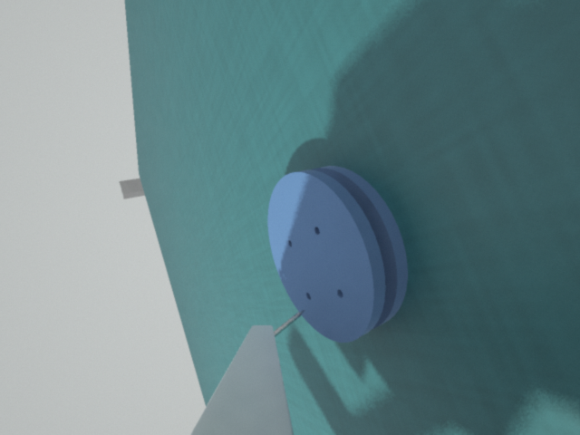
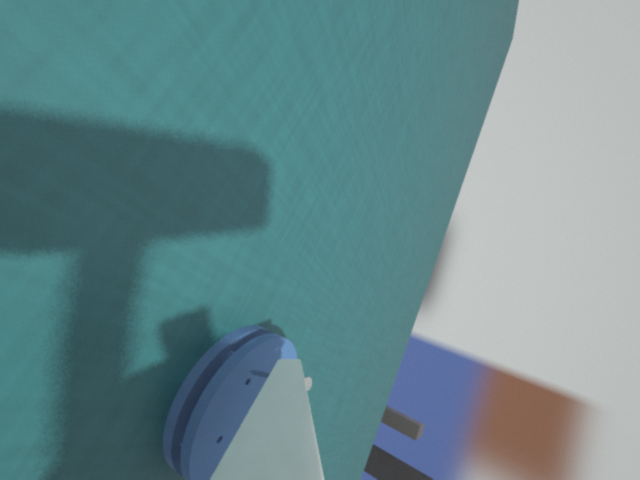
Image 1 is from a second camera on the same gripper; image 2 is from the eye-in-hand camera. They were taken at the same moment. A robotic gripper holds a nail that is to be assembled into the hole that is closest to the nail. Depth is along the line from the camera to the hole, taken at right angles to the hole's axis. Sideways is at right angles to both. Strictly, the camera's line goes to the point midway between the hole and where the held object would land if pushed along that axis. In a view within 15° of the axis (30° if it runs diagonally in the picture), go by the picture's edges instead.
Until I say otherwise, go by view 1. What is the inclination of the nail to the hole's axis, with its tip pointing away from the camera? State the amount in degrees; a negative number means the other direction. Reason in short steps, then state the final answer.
If it were straight, the nail would be seen about 65° from end-on
It's seen about 81° from end-on
Its back end leans 81 - 65 = 16° farther from the camera, so its tip points closer to the camera
Answer: -16
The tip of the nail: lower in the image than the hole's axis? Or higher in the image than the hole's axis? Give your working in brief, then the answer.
Tip at (304, 309), hole at (308, 296)
Gap along the axis ≈ 1.6 mm
Pushed straight in, it lands at (307, 308)
Its miss has a component of 10.7 px down in the image
Scale that way ≈ 2.39 px/mm
Offset = 10.7 / 2.39 = 4.5 mm
Answer: Lower
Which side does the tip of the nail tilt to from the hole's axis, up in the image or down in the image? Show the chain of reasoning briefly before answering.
Tip at (304, 309)
10 mm back along its center line: (286, 324)
If it were straight, that would be at (285, 319)
The difference has a component of 5.7 px down in the image
At about 2.47 px/mm, that's 5.7 / 2.47 = 2.3 mm
Its back end leans asin(2.3 / 10) = 13° that way, so its tip points up in the image
Answer: Up
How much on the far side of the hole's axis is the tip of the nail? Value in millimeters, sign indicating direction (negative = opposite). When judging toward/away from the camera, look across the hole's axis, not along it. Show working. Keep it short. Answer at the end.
View 1: tip at (304, 309), hole at (308, 296)
View 2: tip at (249, 371), hole at (248, 381)
Let g be the gap along the axis, d the offset away from view 1's camera, and s the offset downward in view 1
s ≈ 4.5 mm
In view 1 it looks 3.8 mm out along the axis: 0.89 g + 0.45 d - 0.01 s = 3.8
In view 2 it looks -3.7 mm across the axis (down is positive): -0.95 d + 0.33 s = -3.7
Solving: g = 1.6 mm, d = 5.5 mm
Answer: 5.5
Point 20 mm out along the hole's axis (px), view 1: (267, 314)
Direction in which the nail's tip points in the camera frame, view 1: [0.79, -0.54, 0.29]
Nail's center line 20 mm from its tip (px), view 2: (284, 378)
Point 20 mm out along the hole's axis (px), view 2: (285, 404)
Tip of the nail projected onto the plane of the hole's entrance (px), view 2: (247, 369)
